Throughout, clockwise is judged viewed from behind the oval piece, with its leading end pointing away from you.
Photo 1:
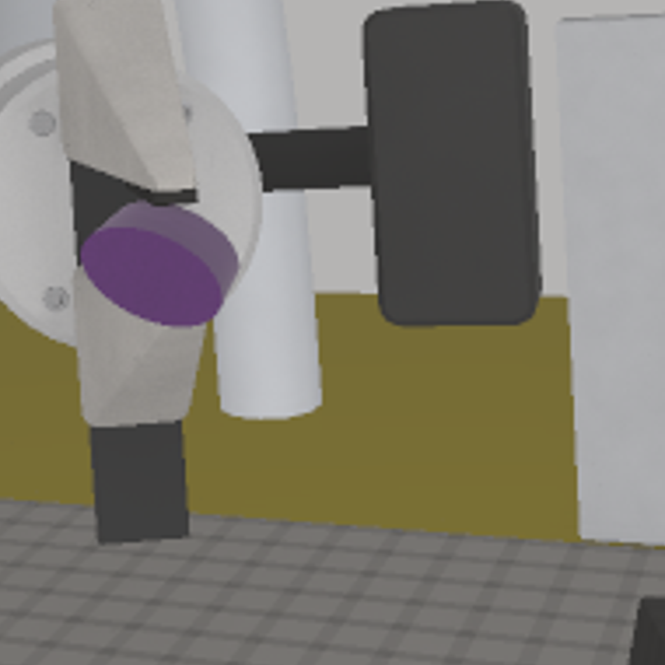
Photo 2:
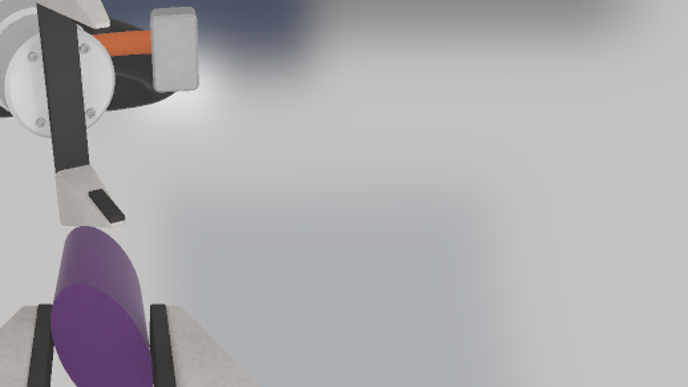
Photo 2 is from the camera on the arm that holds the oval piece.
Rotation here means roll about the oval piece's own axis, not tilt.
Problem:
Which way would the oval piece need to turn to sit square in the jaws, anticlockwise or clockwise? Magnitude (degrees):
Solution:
clockwise, 28 degrees
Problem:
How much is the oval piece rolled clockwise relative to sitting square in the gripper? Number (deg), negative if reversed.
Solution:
-28
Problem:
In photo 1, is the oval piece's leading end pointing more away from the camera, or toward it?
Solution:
toward
